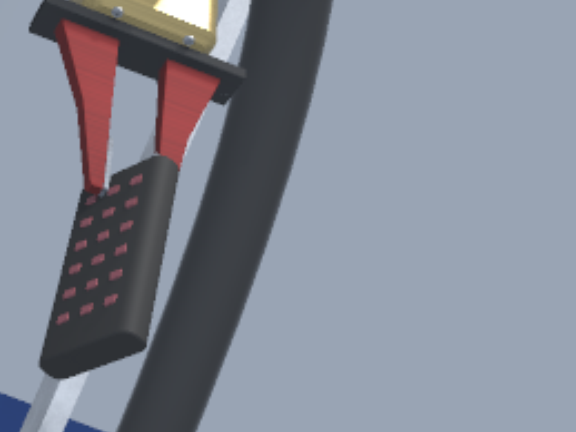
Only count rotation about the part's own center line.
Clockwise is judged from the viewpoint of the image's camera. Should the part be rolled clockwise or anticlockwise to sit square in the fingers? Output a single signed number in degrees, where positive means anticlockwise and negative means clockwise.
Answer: 26

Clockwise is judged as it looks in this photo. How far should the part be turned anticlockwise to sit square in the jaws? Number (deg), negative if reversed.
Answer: 26
